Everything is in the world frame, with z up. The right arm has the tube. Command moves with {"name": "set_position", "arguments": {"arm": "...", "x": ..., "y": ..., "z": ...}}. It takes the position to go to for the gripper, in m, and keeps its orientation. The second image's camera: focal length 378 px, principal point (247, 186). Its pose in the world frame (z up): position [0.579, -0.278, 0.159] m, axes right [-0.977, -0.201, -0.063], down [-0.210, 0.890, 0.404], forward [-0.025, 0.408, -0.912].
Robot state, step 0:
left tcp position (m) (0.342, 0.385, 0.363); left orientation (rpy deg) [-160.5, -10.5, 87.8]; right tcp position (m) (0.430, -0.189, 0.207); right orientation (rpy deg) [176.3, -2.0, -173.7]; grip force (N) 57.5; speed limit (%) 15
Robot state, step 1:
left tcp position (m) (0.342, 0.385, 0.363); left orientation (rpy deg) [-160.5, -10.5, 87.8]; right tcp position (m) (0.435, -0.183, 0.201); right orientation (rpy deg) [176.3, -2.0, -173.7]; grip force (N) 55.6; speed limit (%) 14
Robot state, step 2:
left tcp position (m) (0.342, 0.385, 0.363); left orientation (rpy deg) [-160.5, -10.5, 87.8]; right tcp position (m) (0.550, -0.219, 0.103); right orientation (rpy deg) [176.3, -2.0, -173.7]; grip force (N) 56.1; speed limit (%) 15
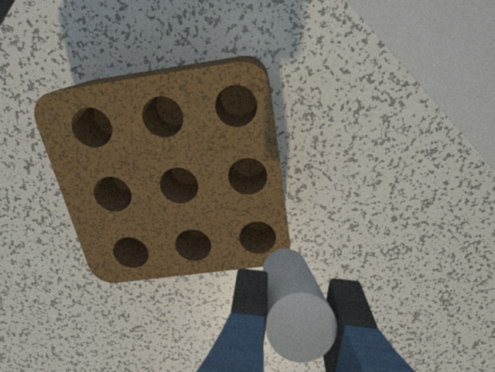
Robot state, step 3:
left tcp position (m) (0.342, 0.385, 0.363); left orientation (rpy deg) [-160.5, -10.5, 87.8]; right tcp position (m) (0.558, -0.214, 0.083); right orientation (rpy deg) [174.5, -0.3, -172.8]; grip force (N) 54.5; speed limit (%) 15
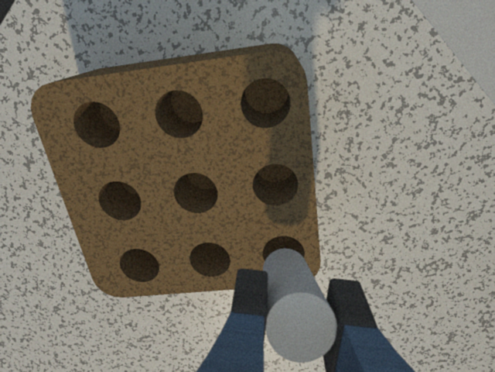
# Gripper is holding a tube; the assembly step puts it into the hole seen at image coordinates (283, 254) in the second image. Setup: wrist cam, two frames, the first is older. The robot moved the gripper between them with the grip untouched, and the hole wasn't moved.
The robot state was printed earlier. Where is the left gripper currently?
(0.342, 0.385, 0.363)
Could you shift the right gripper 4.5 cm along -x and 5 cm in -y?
{"name": "set_position", "arguments": {"arm": "right", "x": 0.513, "y": -0.264, "z": 0.083}}
